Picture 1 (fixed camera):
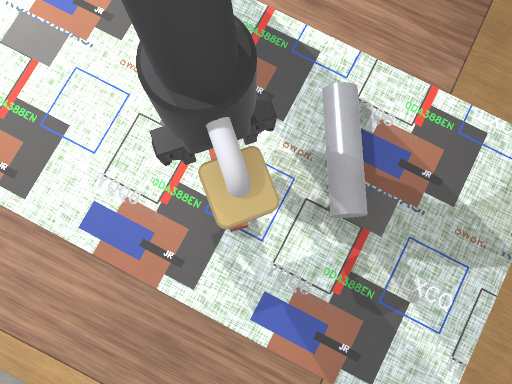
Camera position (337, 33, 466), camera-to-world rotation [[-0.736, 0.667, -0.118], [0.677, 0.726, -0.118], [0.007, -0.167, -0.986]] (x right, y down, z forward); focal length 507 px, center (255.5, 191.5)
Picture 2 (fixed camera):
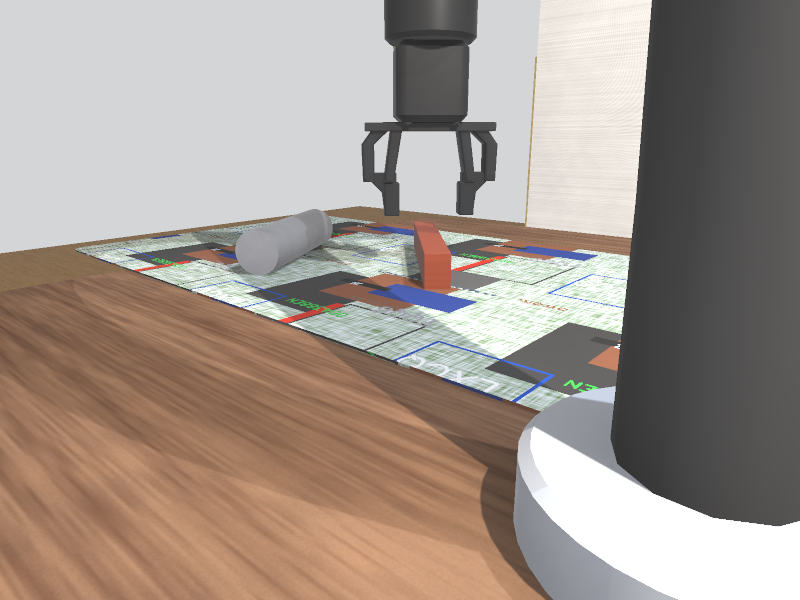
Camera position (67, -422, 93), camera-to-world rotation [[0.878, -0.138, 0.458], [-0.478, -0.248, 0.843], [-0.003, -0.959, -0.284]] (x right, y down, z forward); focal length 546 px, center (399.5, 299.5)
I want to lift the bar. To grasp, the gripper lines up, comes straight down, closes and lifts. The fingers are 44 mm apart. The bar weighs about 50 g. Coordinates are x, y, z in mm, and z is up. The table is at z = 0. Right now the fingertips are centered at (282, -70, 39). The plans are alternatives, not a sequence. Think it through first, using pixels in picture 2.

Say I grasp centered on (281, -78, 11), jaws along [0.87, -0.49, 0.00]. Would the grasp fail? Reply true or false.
Open fingertips: (402, 252) and (460, 252)
Their height above the table: 11 mm
Way in: clear.
The fingers overlap it by 12 mm from their tips.
Width at the pads: 16 mm
Once gripped, the pads press on it head-on.
Weight: about 50 g
Center of mass: (429, 250), 7 mm horizontally from the middle of where it's gripped
The pads can hold that.
Answer: false

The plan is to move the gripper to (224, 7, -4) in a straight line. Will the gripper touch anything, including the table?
Path of the gripper's tip: (428, 214) to (320, 258)
Height above the table: 39 mm to -4 mm
After 40 mm, a finger hits the bar at (424, 230).
Answer: Yes

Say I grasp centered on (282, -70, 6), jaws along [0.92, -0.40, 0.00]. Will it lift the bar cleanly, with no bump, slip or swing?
Open fingertips: (399, 258) and (456, 256)
Their height above the table: 6 mm
Way in: clear.
The fingers overlap it by 17 mm from their tips.
Width at the pads: 17 mm
Once gripped, the pads press on it head-on.
Weight: about 50 g
Center of mass: (429, 250), 0 mm horizontally from the middle of where it's gripped
The pads can hold that.
Answer: Yes.
